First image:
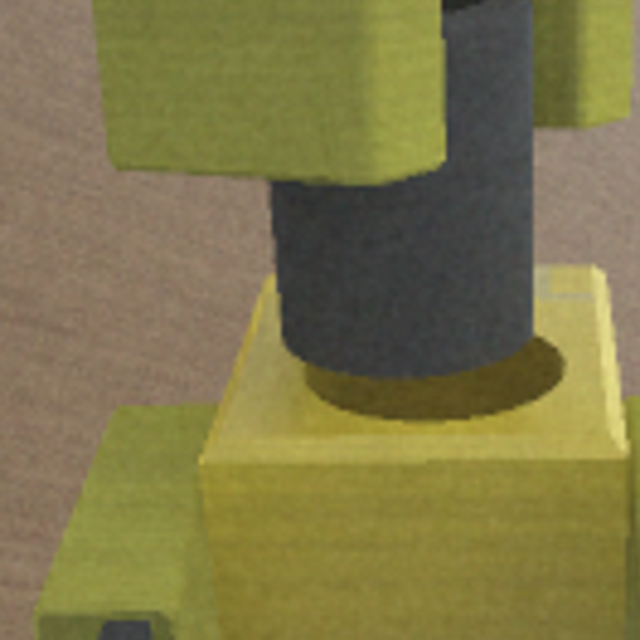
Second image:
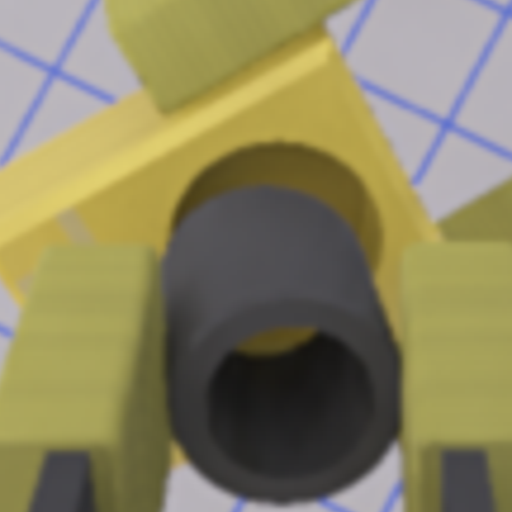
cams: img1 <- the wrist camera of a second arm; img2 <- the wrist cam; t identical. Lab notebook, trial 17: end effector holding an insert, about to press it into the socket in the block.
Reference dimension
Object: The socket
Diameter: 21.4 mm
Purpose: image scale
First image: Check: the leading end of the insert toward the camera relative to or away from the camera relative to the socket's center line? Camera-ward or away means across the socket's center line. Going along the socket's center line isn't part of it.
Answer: Away
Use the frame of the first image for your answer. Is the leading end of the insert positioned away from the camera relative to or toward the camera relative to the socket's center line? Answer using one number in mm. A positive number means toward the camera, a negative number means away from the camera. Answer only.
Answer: -3.0
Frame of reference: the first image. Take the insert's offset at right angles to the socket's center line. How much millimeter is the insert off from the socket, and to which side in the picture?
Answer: 2.0 mm to the left
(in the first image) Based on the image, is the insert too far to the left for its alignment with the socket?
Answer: Yes
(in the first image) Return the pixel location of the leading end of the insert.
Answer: (408, 328)
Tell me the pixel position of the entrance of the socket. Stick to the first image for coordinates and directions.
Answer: (434, 367)
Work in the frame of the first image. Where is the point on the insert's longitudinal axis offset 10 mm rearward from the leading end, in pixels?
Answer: (402, 207)
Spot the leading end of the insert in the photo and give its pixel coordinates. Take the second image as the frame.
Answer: (263, 286)
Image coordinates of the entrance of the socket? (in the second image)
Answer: (276, 245)
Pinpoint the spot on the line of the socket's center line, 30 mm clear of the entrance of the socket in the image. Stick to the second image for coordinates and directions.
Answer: (309, 379)
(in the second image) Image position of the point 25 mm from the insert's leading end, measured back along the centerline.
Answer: (289, 400)
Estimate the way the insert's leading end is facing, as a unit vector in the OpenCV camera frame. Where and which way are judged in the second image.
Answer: [-0.14, -0.48, 0.87]
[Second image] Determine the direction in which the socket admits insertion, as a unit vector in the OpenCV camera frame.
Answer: [-0.14, -0.48, 0.87]
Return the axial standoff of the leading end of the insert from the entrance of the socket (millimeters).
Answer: 2.2 mm
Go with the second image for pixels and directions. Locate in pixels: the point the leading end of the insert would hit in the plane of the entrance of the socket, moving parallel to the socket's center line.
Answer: (261, 277)
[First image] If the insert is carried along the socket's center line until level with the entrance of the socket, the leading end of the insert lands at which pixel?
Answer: (409, 353)
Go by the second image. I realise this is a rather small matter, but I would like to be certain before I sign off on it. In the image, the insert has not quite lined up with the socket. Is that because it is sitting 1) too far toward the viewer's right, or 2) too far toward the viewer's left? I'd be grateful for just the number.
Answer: 2
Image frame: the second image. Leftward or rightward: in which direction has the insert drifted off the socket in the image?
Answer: Leftward
